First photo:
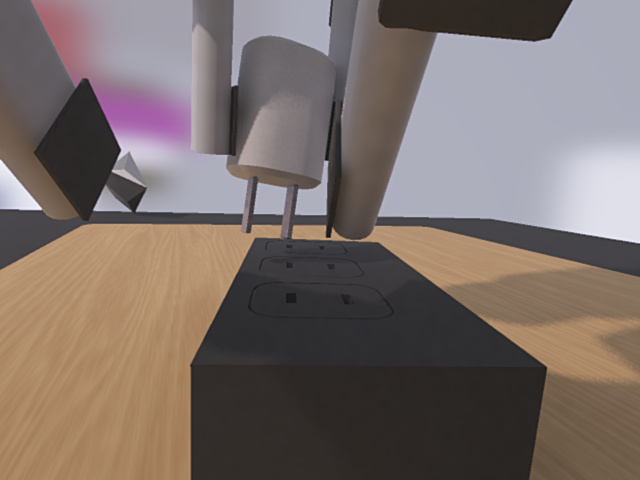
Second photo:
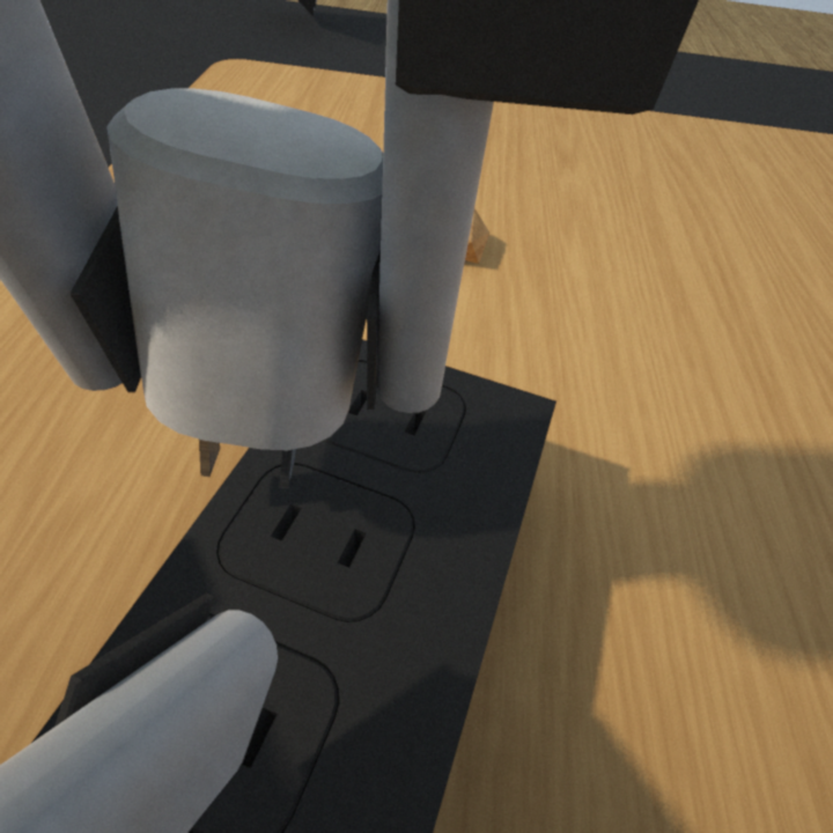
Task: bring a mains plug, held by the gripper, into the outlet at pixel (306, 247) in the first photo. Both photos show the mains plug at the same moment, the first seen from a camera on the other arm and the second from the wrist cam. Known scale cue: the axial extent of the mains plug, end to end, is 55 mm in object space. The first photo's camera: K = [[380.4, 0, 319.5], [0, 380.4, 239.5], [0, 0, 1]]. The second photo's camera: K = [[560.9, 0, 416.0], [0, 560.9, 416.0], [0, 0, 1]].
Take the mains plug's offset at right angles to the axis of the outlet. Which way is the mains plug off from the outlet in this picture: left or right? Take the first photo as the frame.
left
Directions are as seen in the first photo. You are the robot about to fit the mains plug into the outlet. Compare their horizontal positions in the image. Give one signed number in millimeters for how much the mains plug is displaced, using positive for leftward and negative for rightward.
+14 mm
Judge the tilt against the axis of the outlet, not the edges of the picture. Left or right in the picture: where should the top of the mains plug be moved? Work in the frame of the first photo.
Left
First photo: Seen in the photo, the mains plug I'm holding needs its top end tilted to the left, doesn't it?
Yes
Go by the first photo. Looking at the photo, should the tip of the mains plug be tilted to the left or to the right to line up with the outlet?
To the right.
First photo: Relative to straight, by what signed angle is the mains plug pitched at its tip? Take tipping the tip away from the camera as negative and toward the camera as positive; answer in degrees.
+9°
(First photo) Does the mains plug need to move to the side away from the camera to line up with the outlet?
Yes
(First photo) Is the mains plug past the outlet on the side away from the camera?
No
